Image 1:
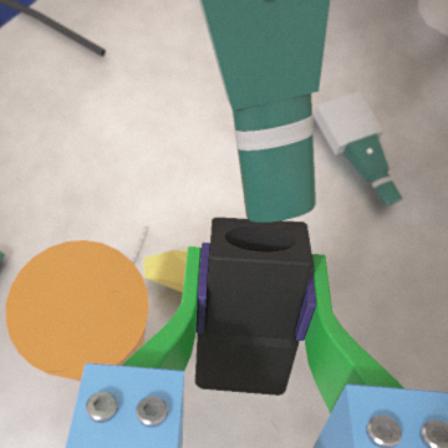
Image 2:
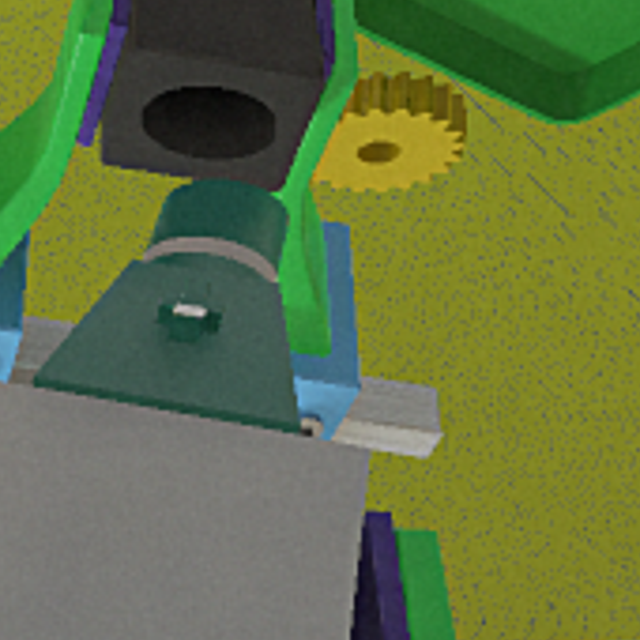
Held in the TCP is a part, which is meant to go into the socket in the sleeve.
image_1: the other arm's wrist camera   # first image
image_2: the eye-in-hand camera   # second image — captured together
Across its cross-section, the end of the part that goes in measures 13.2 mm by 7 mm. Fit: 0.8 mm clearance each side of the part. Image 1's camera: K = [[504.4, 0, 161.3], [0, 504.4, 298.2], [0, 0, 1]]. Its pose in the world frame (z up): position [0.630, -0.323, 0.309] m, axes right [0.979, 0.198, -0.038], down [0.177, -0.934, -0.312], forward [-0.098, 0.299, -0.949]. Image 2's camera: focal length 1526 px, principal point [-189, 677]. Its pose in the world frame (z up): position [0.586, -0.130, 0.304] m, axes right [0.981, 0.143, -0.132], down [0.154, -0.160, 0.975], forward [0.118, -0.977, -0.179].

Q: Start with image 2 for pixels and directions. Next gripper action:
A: Swing the part's tail end 9° to the right and 12° away from the viewer, pivoting on its tip. Twist it 8° clockwise, as seen from its tail end. Move the part 1.1 mm to the left and 4.5 mm toward the viewer. Then push it straight in.
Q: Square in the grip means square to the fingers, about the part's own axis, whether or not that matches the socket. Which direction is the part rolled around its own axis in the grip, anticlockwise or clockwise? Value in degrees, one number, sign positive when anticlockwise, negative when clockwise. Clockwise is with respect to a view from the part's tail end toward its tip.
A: -1
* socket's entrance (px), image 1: [260, 238]
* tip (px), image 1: [280, 212]
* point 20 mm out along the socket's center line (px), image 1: [274, 151]
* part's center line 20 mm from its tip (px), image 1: [271, 106]
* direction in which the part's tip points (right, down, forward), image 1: [0.21, 0.80, 0.56]
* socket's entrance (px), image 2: [209, 123]
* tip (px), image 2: [226, 210]
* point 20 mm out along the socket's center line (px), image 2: [217, 237]
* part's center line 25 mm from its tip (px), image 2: [193, 323]
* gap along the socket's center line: 9.5 mm
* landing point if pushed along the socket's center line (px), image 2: [222, 158]
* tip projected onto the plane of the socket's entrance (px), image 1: [273, 250]
